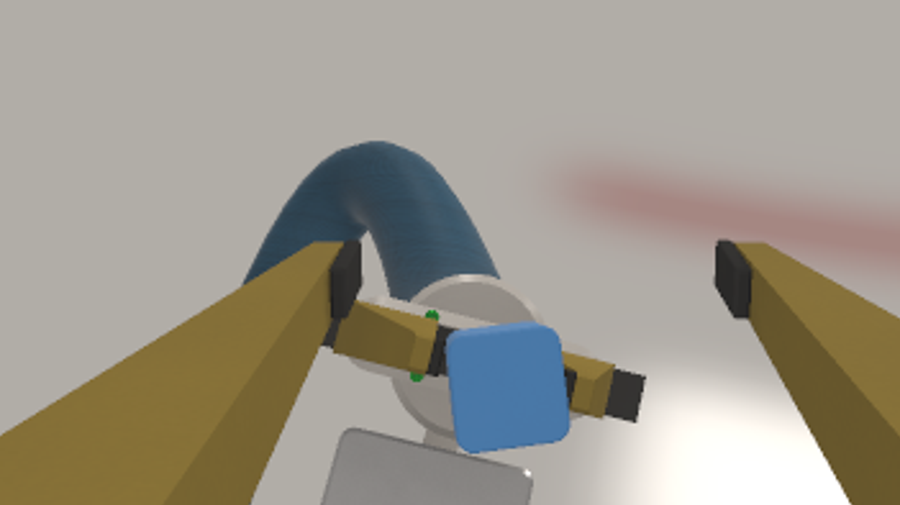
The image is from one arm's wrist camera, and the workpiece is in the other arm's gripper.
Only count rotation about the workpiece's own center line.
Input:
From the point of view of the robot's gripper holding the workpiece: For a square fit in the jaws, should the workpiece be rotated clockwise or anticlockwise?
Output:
anticlockwise
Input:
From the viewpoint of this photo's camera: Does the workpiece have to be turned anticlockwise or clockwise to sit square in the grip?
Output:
clockwise
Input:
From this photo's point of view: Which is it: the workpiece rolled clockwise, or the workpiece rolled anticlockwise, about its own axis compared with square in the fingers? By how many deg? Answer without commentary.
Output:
20.6° anticlockwise
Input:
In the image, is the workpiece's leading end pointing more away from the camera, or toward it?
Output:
toward
